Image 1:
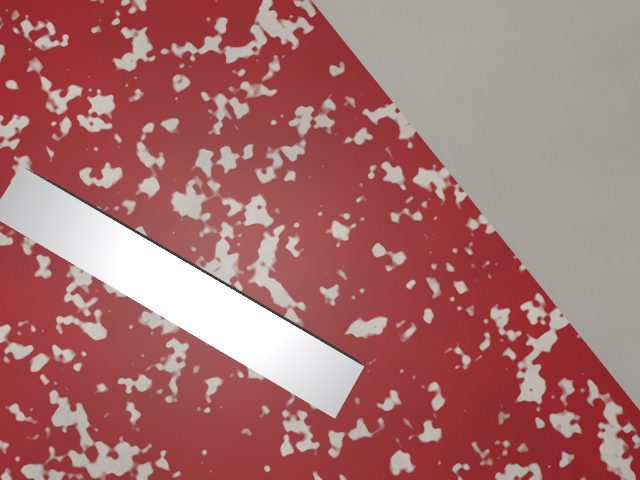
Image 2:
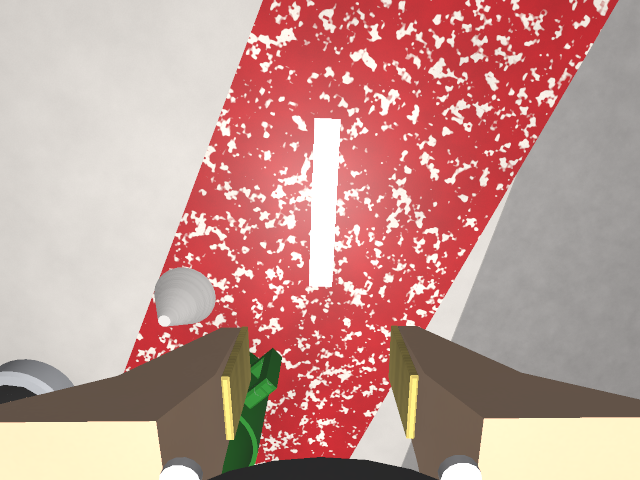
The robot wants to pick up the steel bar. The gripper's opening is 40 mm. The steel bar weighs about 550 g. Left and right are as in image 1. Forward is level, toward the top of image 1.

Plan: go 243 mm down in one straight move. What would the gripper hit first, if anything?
The table
